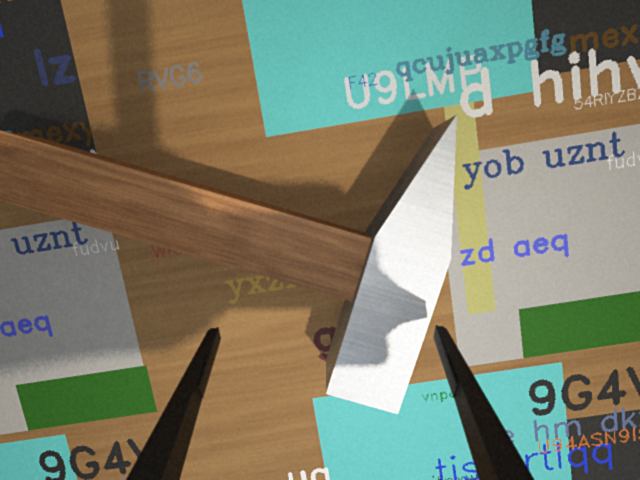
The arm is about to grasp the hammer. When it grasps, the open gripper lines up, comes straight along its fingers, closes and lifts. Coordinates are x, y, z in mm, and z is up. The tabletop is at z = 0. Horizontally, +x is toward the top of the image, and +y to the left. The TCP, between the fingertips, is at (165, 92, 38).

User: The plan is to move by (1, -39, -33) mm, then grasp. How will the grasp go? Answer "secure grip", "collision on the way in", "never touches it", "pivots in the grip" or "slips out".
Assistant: secure grip

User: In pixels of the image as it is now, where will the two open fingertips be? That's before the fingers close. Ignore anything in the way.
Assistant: (329, 303) and (502, 302)

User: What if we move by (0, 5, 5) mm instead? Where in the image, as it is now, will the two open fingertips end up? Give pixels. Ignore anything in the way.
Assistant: (201, 337) and (423, 336)

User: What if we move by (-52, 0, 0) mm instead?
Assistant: (224, 468) and (428, 468)

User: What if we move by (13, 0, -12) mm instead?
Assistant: (227, 288) and (426, 286)

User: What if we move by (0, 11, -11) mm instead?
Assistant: (200, 321) and (397, 320)

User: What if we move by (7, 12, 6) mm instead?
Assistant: (176, 319) and (402, 317)

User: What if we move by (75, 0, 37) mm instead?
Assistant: (163, 77) and (494, 71)
